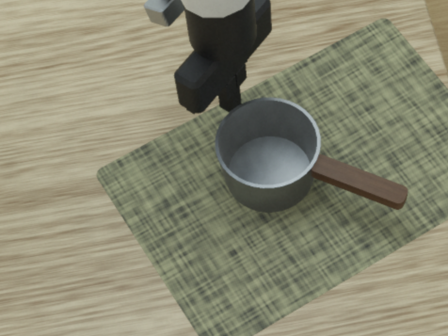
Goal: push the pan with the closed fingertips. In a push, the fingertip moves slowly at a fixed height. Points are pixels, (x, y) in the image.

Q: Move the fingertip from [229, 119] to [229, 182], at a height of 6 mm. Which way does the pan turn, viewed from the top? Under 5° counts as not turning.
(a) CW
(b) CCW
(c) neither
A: b
